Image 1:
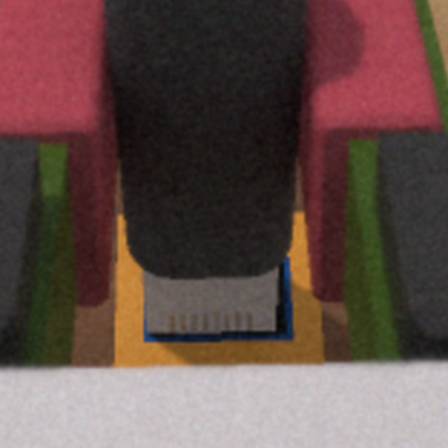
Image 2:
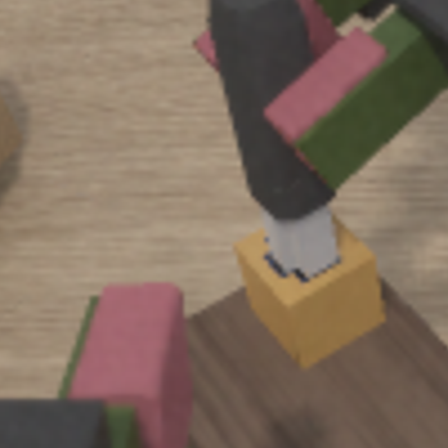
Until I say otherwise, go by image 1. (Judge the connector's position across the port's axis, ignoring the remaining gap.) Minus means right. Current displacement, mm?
0.7 mm
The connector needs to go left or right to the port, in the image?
Right
